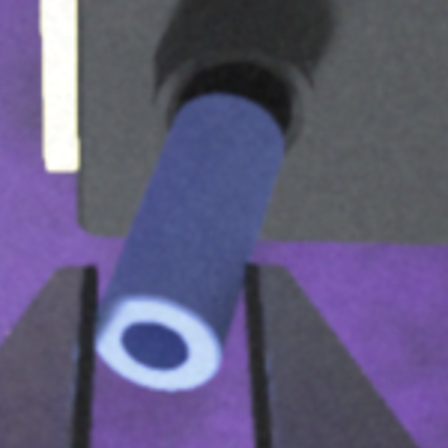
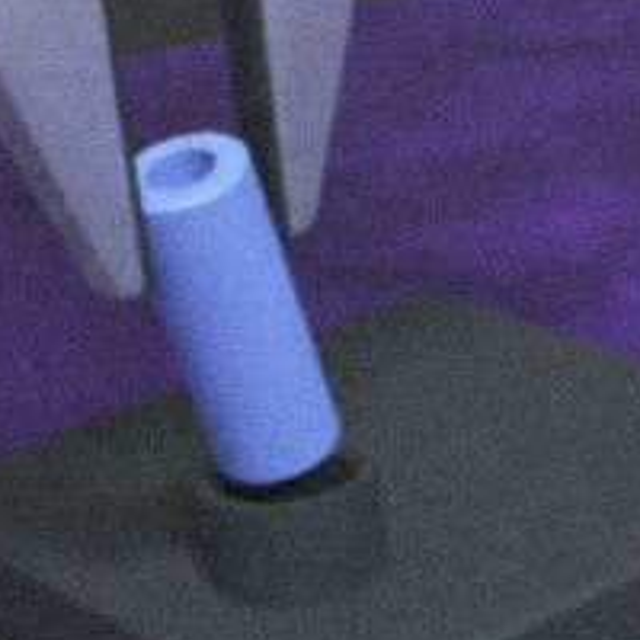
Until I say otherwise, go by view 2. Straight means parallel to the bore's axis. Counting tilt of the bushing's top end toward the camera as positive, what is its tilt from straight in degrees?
12°
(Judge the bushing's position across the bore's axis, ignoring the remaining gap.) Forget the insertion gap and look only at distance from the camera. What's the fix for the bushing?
Move it away from the camera.
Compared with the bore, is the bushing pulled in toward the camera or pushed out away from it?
Pulled in
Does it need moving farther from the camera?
Yes.
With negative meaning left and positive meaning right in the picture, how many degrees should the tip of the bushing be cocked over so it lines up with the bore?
-9°
